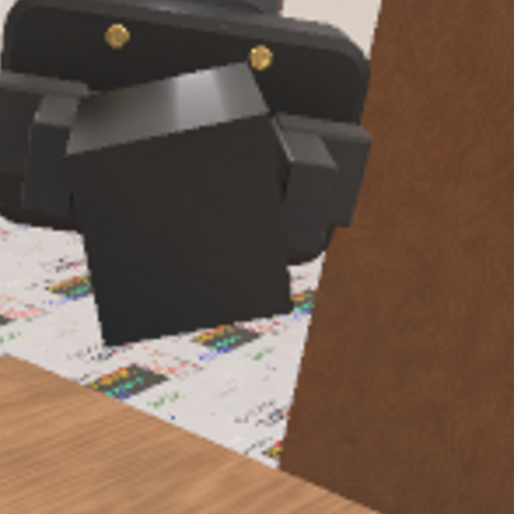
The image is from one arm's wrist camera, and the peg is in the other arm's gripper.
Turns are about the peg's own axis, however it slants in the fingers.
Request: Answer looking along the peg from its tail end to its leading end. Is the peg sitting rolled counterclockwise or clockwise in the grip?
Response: clockwise

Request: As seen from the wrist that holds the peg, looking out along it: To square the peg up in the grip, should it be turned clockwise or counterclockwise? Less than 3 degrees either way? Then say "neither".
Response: counterclockwise

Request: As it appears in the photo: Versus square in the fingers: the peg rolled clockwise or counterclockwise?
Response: counterclockwise
